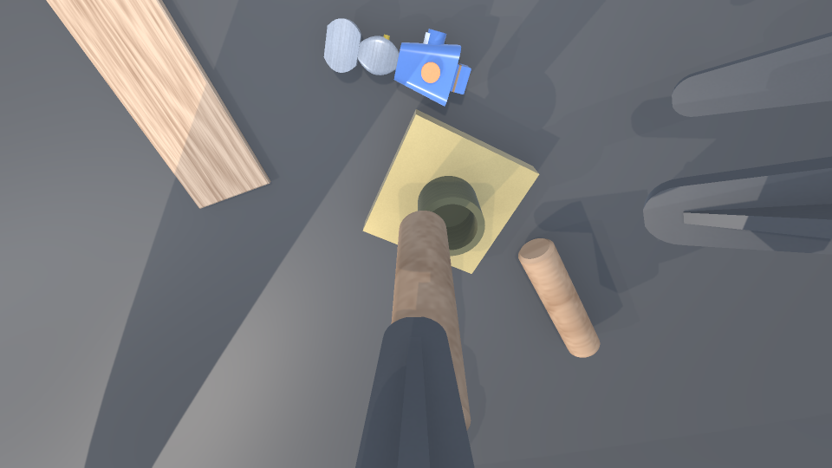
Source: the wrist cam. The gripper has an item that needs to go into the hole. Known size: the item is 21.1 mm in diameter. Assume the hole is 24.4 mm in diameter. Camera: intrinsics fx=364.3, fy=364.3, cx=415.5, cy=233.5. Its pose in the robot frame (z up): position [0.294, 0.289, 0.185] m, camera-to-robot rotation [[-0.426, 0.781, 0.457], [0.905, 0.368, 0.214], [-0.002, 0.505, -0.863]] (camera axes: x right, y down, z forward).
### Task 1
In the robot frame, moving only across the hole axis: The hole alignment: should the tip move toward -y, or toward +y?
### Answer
+y
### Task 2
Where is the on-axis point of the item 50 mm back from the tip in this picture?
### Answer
(424, 308)
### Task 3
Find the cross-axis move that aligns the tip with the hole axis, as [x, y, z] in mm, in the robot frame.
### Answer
[-3.3, 13.2, 0.0]
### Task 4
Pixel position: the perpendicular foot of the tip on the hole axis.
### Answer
(452, 234)
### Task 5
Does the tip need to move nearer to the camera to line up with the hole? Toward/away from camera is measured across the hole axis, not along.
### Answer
No
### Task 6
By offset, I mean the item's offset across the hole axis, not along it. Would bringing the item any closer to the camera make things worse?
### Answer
Yes
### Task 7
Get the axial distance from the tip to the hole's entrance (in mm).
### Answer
5.6 mm
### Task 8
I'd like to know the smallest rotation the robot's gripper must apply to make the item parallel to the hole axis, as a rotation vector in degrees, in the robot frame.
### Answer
[1, -2, 0]
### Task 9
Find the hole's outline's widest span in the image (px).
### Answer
53 px
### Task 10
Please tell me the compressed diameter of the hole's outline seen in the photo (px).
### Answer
45 px
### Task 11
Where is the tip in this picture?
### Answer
(422, 228)
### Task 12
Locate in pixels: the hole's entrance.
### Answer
(451, 228)
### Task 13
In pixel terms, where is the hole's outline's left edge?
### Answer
(425, 230)
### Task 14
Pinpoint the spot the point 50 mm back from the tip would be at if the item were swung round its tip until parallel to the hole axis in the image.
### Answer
(424, 304)
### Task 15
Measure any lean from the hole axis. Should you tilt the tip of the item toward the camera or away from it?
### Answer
away
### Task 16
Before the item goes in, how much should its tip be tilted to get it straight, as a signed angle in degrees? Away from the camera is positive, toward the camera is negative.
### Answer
+2°
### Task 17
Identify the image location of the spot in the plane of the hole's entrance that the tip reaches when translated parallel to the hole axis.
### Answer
(422, 223)
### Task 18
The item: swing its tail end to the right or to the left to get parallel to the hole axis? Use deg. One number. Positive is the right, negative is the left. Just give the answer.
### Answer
0
